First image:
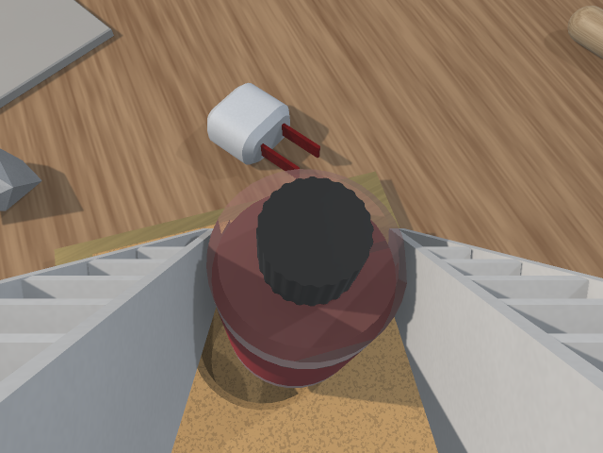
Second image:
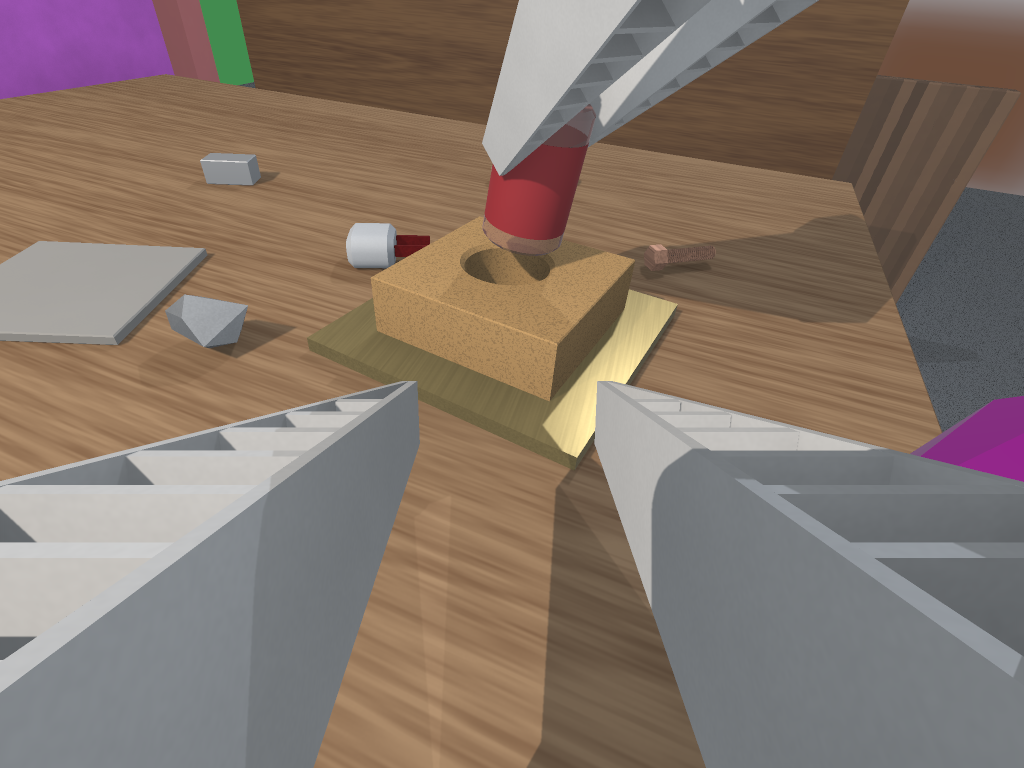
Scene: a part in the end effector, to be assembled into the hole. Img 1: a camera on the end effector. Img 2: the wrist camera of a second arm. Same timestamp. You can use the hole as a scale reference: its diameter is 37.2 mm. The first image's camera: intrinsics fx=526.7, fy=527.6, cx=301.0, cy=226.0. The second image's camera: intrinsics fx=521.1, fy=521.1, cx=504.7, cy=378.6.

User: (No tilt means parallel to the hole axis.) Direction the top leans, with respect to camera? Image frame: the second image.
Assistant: Toward the camera.
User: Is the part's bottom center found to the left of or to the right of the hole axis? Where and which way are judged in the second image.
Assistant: right
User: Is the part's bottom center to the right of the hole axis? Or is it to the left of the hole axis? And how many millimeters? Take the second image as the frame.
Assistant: 5.1 mm right
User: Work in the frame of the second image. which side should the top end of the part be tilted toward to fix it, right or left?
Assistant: left
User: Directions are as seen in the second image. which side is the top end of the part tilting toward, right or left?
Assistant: right
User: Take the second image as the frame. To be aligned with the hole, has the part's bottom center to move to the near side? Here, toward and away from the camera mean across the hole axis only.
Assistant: yes
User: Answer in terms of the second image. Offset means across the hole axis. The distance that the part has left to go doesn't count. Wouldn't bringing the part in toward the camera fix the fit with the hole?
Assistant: Yes
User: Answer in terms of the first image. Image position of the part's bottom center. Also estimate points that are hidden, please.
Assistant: [293, 320]
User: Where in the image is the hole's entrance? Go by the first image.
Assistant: [265, 332]
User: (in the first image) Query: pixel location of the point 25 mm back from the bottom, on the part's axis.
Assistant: [298, 298]
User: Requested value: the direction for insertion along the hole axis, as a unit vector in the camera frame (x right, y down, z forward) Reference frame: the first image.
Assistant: [0.00, 0.48, 0.88]
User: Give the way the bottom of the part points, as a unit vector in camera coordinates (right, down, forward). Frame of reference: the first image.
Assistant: [-0.06, 0.36, 0.93]
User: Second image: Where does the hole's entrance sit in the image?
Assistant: [507, 262]
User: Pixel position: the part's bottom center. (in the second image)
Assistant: [521, 237]
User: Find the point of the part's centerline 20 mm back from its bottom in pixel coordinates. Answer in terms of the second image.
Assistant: [531, 192]
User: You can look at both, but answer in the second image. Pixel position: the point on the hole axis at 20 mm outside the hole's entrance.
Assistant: [510, 217]
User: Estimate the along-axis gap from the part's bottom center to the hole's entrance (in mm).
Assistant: 8.8
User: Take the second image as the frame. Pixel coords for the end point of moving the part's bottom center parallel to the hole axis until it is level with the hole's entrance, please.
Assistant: [519, 256]
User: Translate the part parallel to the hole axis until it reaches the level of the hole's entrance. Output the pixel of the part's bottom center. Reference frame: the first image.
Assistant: [293, 330]
